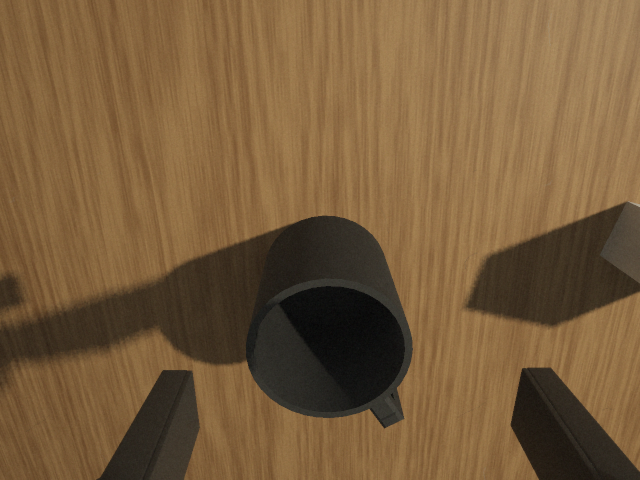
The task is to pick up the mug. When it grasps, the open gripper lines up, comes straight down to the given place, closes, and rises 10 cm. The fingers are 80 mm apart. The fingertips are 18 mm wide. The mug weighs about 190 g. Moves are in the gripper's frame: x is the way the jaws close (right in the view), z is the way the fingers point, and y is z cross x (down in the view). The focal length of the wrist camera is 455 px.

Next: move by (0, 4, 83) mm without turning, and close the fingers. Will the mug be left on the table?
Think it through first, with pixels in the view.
Open fingertips: (244, 270) and (434, 269)
Their height above the table: 75 mm
Way in: clear.
The fingers overlap it by 5 mm from their tips.
They meet a corner or a slope.
That's too steep for friction to hold.
Answer: Yes.

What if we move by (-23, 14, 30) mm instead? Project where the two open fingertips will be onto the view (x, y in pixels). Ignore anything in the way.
(150, 368) and (399, 367)
